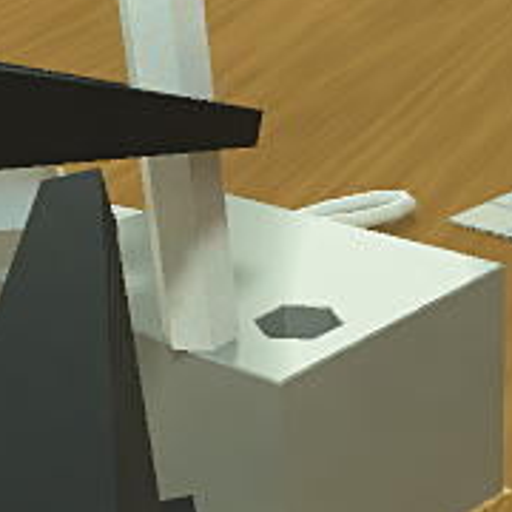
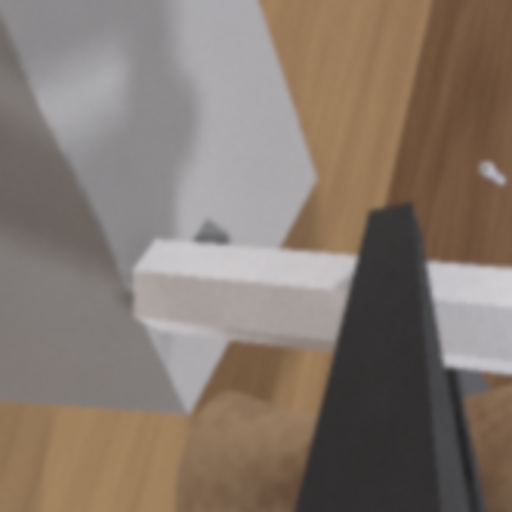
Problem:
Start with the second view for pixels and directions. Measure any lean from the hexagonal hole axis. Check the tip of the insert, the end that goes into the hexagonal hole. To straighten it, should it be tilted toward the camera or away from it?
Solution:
Toward the camera

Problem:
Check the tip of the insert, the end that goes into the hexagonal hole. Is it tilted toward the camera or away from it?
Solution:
Away from it

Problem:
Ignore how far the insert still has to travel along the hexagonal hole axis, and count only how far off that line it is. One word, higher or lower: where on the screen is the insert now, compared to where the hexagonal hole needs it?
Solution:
lower

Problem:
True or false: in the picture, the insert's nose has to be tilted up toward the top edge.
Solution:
False

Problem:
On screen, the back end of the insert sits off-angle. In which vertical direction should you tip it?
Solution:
Up

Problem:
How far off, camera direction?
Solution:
15.0 mm too close to the camera.

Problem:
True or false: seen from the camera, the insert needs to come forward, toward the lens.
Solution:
False

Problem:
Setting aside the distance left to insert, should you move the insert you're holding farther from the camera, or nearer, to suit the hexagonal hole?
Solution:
Farther
